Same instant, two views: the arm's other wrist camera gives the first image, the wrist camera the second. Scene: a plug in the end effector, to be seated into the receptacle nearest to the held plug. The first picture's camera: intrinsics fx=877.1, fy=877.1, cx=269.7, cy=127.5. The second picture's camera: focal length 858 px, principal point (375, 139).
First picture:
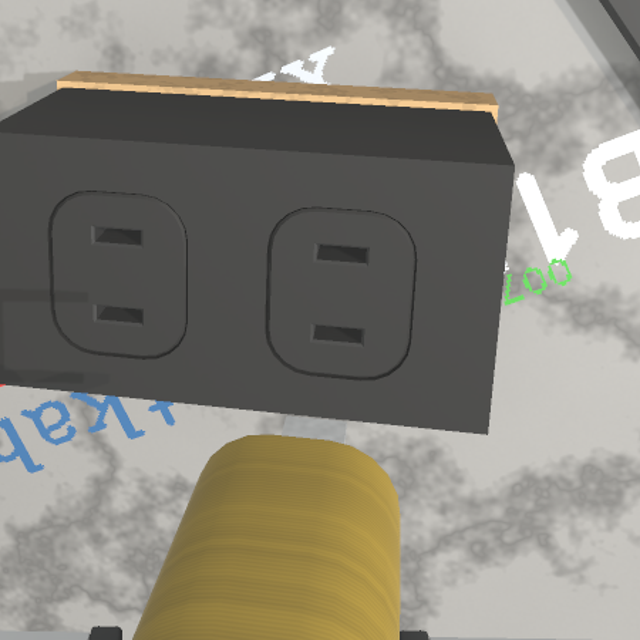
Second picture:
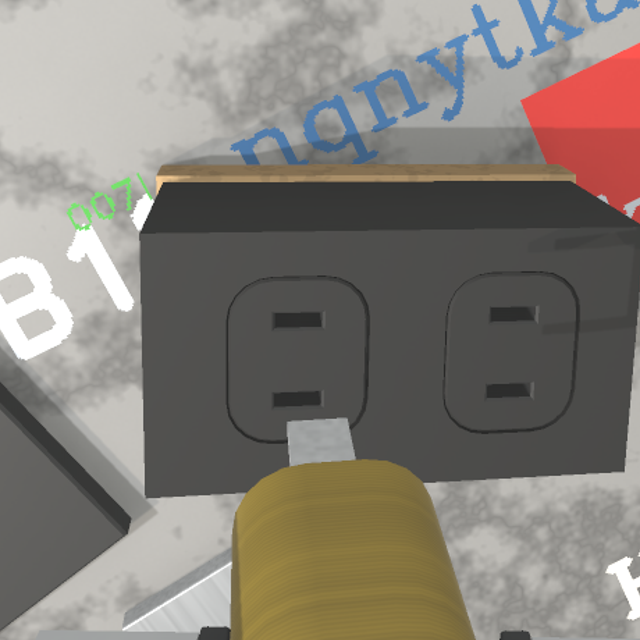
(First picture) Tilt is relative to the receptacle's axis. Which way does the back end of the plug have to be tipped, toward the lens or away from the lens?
Away from the lens
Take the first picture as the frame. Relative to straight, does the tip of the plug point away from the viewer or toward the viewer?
away
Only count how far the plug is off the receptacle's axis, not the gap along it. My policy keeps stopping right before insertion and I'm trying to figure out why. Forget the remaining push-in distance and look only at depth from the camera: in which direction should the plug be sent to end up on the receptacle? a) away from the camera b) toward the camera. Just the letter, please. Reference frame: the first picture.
b
